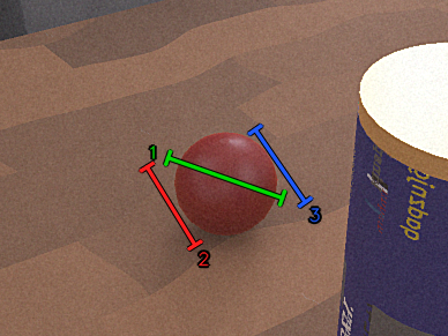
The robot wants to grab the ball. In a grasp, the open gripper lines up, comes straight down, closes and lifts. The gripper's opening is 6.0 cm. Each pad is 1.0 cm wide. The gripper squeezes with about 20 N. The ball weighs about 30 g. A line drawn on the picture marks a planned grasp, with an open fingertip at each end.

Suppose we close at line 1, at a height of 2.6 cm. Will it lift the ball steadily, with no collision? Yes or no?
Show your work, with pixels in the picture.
Open fingertips: [168, 157] and [282, 198]
Way in: clear.
The fingers overlap it by 2.0 cm from their tips.
Width at the pads: 4.4 cm
Once gripped, the pads press on it about 10° from head-on.
Weight: about 30 g
Center of mass: [226, 183], 0.0 cm horizontally from the middle of where it's gripped
The pads can hold that.
Answer: Yes
